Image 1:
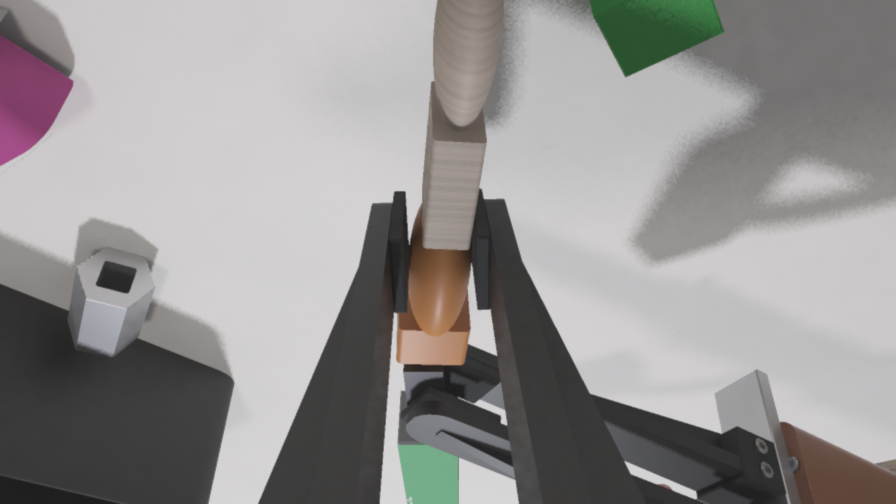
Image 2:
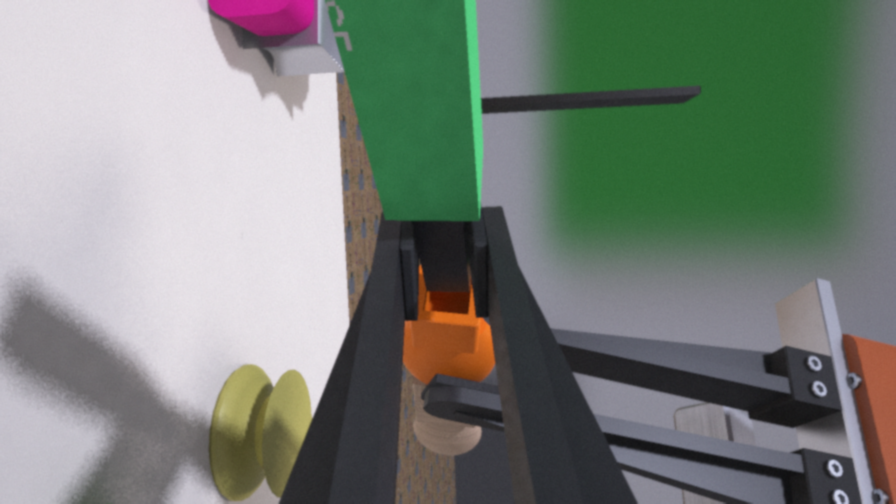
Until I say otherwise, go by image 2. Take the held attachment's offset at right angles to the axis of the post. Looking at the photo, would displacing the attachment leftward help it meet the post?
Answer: No

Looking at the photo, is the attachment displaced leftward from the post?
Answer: Yes

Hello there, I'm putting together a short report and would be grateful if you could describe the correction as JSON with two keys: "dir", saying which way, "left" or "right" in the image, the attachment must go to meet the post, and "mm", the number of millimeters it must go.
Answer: {"dir": "right", "mm": 1.0}

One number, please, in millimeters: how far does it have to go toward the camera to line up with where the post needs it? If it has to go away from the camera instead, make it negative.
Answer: -1.6 mm

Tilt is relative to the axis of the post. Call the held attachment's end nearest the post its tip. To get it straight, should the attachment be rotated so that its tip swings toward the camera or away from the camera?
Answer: Toward the camera

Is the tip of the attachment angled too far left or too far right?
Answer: Too far right
